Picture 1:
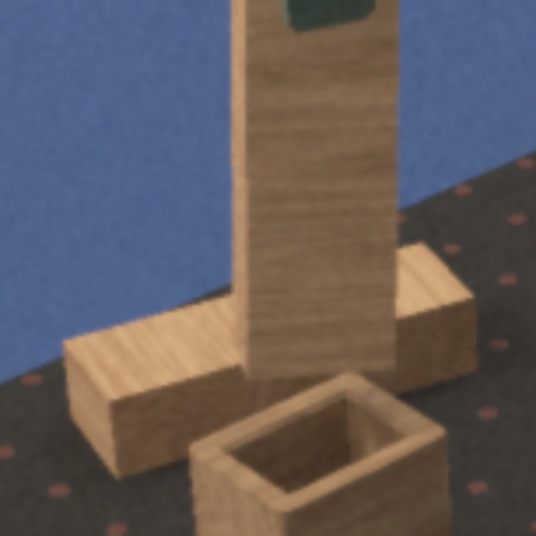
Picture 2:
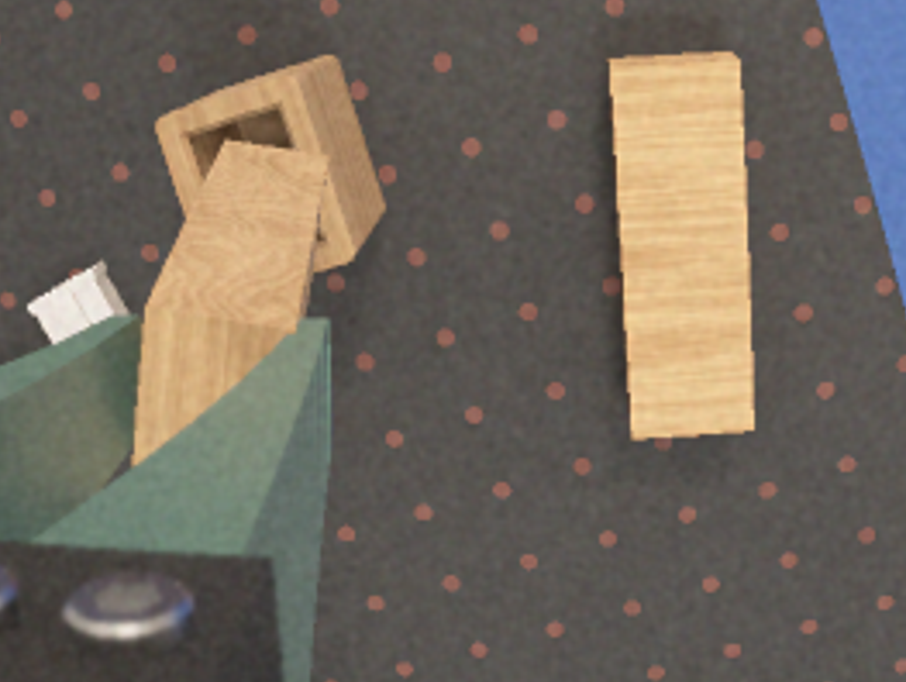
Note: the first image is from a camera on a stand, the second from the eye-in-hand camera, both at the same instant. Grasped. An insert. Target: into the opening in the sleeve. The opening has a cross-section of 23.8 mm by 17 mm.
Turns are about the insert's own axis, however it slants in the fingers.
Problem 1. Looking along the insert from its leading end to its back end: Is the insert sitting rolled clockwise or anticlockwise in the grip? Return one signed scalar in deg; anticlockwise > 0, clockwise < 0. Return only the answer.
+11

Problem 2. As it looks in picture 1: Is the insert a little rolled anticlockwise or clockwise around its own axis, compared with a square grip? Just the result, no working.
clockwise

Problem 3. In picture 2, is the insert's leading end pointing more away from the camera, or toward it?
away

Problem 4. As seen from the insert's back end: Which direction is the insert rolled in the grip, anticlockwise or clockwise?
clockwise

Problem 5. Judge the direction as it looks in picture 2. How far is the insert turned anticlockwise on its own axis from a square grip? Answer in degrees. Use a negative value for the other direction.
-11
